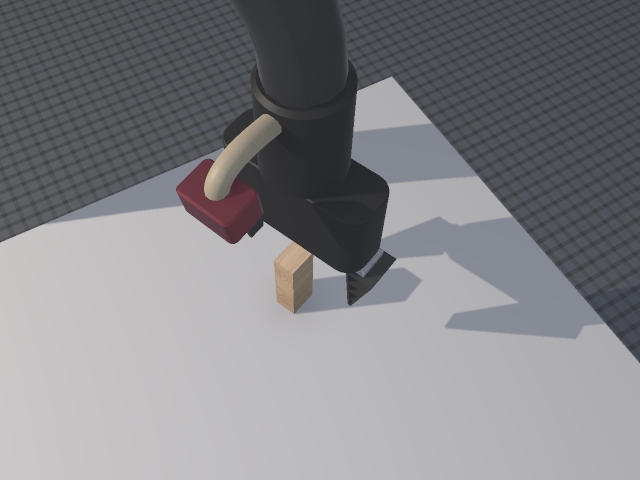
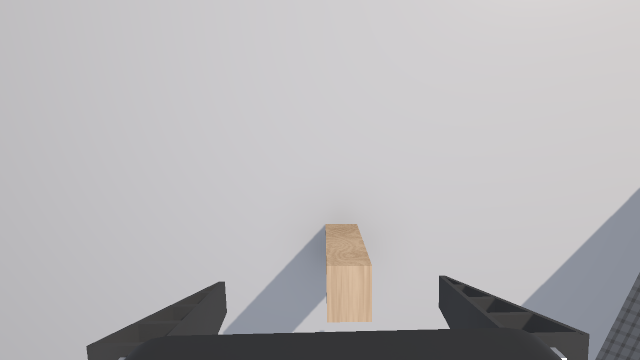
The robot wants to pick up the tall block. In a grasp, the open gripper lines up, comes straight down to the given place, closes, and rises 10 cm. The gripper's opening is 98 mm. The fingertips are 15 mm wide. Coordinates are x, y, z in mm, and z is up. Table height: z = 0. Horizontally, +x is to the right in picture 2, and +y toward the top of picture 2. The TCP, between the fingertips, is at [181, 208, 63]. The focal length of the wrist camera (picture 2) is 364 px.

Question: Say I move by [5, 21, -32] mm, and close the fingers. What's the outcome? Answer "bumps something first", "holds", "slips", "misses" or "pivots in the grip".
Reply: holds

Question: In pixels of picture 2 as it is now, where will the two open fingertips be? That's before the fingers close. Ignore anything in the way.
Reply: [250, 233] and [432, 228]

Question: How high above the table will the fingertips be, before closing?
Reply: 32 mm

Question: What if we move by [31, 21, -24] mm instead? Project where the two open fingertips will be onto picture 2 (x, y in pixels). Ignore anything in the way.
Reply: [296, 238] and [486, 233]

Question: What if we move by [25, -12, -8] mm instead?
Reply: [281, 314] and [484, 309]

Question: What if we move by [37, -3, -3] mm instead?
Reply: [305, 301] and [515, 296]

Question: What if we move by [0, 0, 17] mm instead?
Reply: [214, 315] and [452, 309]
